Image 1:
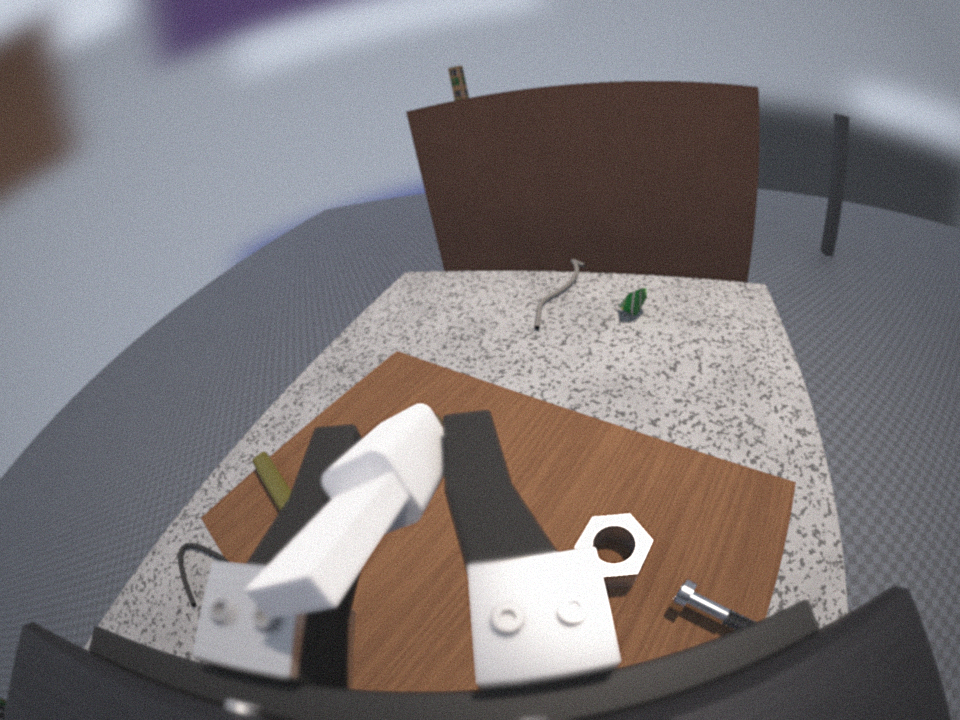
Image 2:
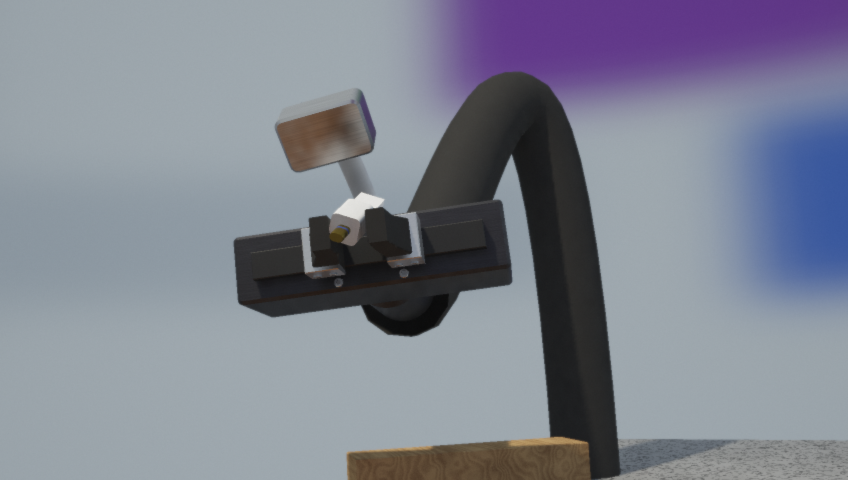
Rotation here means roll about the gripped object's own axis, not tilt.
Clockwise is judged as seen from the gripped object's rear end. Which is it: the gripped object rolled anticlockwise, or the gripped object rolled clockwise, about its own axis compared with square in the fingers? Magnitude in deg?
23° anticlockwise
